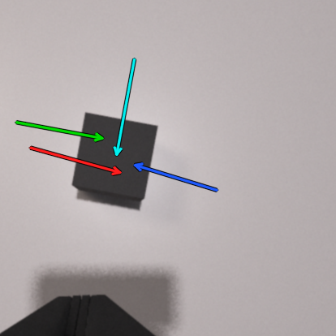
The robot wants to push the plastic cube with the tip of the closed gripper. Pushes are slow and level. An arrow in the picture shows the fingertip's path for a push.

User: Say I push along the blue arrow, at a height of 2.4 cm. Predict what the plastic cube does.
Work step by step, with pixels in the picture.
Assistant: The push goes from [216, 190] to [135, 165].
In the picture, it goes mostly left.
The center of mass is at [115, 160].
The push's line passes through the center of mass.
Pushing left, through the center of mass, slides it with almost no turn.
Answer: It slides along with almost no turn.
